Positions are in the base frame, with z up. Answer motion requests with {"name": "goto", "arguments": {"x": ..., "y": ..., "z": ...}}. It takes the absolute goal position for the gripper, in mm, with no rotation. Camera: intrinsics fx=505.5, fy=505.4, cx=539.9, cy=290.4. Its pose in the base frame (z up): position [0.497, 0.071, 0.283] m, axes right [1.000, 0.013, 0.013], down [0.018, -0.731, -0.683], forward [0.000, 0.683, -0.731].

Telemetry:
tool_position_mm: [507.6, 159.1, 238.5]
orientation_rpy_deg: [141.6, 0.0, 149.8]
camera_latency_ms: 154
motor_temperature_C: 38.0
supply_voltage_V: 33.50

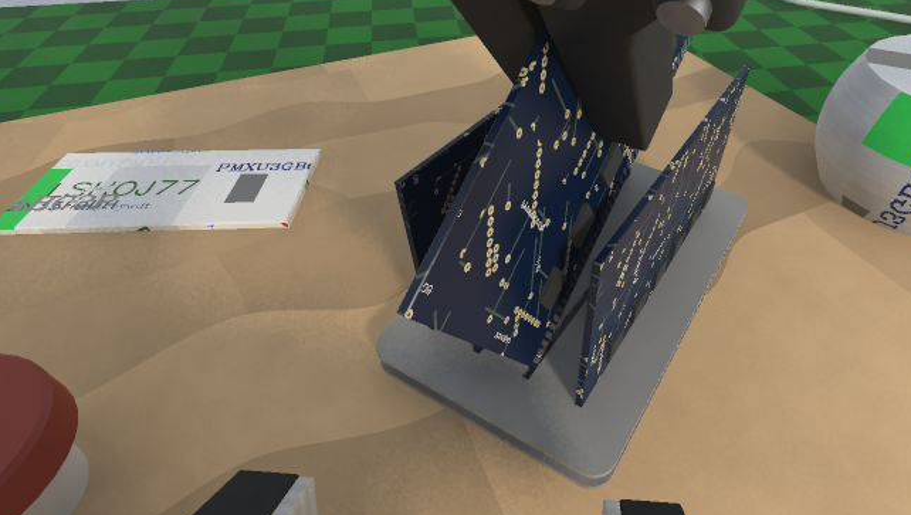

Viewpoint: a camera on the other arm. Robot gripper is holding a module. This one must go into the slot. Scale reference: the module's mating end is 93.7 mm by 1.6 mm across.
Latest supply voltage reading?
33.50 V
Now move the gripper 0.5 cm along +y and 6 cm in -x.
{"name": "goto", "arguments": {"x": 447.6, "y": 164.1, "z": 238.5}}
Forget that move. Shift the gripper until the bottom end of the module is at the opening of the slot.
{"name": "goto", "arguments": {"x": 509.7, "y": 171.0, "z": 200.4}}
